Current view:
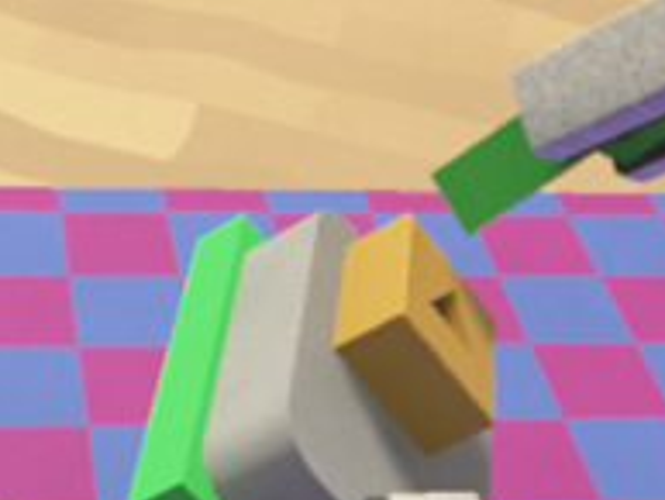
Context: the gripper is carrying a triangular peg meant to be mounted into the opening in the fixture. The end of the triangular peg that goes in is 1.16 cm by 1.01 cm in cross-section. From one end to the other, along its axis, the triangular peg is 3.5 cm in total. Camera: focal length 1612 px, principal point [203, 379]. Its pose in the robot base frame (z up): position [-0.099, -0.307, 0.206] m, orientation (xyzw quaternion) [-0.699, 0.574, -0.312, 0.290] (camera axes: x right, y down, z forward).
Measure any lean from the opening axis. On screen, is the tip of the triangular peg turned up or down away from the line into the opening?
down
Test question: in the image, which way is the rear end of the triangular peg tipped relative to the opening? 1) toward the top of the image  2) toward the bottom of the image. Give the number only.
1
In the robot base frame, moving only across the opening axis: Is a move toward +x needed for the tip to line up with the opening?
No
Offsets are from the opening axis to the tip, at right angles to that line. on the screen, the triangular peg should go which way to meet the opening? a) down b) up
a
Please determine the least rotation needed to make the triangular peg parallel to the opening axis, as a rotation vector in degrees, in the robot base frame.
[1, -7, -7]
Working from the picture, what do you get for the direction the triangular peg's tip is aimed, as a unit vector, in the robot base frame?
[-0.16, 0.69, -0.70]
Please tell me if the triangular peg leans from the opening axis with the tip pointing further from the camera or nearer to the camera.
Nearer
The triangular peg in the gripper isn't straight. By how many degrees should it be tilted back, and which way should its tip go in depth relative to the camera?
7.7°, tip away from the camera
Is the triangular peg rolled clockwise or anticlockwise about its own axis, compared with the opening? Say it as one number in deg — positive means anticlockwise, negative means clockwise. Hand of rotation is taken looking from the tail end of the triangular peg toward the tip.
-38.4
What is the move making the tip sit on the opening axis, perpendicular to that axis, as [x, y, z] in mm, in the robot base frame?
[-18.7, -4.5, -4.5]
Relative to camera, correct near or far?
Near
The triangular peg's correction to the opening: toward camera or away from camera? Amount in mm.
Toward camera, 13.2 mm.
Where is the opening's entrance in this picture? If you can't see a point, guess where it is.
[452, 316]
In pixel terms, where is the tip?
[454, 207]
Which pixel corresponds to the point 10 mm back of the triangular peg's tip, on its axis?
[508, 171]
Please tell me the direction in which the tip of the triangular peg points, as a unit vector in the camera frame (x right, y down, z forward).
[-0.78, 0.52, 0.36]
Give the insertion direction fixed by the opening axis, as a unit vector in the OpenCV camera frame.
[-0.77, 0.41, 0.48]
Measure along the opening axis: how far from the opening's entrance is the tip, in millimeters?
3.8 mm
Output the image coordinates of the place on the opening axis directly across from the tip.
[474, 305]
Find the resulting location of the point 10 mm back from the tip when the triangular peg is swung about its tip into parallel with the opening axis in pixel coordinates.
[509, 177]
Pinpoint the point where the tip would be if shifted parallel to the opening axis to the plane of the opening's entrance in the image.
[433, 218]
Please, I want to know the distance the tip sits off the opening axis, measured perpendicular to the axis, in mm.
19.7
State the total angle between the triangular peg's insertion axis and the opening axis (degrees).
9.5
